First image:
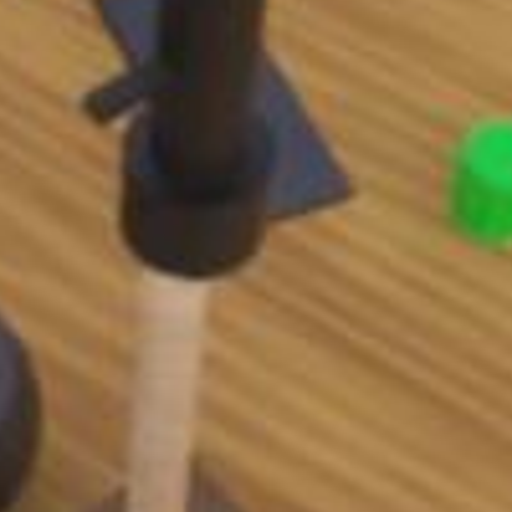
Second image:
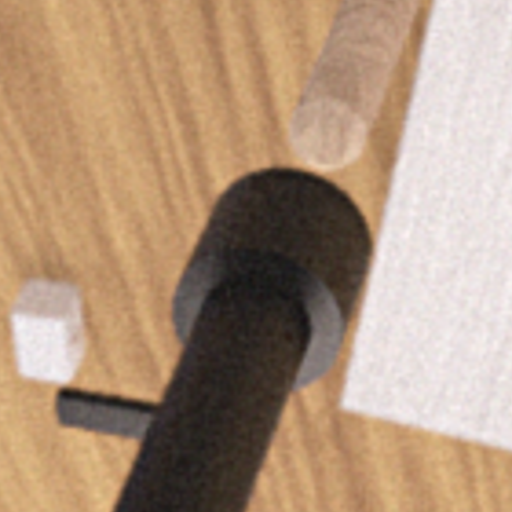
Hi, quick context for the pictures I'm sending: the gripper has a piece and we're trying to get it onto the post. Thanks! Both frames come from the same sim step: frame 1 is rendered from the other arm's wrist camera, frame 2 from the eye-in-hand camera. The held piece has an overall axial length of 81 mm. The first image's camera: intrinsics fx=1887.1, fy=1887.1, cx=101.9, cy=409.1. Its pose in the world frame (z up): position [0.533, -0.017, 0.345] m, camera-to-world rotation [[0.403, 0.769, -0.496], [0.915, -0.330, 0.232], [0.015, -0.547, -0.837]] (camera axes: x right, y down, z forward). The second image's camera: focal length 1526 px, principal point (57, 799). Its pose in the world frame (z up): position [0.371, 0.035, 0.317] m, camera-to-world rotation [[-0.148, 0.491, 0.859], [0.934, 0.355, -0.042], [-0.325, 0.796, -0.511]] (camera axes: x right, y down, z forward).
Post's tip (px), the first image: (174, 278)
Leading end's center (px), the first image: (192, 224)
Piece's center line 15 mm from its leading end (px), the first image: (202, 102)
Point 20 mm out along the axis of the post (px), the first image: (185, 127)
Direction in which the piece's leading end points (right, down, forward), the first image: [-0.01, 0.55, 0.84]
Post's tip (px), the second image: (322, 143)
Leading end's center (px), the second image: (289, 240)
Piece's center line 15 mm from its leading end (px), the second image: (235, 373)
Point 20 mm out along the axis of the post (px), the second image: (254, 309)
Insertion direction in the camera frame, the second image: [0.33, -0.80, 0.51]
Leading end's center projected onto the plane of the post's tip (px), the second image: (320, 165)
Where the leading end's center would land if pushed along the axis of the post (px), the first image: (186, 292)
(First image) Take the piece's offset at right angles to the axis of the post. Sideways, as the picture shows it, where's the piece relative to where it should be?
Too far right
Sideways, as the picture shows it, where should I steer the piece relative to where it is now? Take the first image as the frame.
Further left
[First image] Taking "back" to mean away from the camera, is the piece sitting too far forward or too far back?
too far forward
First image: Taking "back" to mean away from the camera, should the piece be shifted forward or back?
back
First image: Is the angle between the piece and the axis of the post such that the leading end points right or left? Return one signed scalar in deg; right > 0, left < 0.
0
